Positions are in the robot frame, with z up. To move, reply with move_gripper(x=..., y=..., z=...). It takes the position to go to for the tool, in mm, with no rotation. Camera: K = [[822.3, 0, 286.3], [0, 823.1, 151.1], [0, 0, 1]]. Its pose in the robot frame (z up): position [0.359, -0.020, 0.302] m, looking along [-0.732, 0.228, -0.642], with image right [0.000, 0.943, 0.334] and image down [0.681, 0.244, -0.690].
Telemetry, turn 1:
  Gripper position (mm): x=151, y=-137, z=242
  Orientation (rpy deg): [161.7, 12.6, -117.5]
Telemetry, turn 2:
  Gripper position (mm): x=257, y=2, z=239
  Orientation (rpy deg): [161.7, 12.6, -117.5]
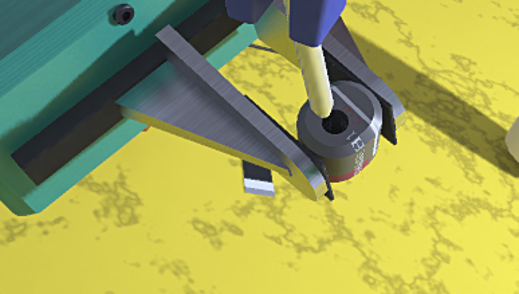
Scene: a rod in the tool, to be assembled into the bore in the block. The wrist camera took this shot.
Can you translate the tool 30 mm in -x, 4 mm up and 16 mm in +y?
move_gripper(x=227, y=18, z=243)
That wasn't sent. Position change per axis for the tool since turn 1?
x=106, y=139, z=-3
